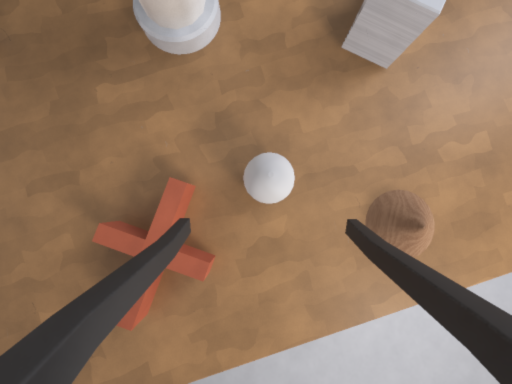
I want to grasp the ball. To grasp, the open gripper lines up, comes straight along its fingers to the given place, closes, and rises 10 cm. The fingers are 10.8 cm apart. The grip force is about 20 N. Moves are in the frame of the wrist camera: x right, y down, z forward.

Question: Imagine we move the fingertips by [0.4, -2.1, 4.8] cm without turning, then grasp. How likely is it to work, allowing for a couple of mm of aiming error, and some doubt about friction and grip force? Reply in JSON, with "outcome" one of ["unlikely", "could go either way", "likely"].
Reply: {"outcome": "could go either way"}

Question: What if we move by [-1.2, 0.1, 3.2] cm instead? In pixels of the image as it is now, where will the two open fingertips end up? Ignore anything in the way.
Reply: [188, 220] and [315, 221]

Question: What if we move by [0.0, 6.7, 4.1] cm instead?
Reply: [205, 292] and [325, 292]
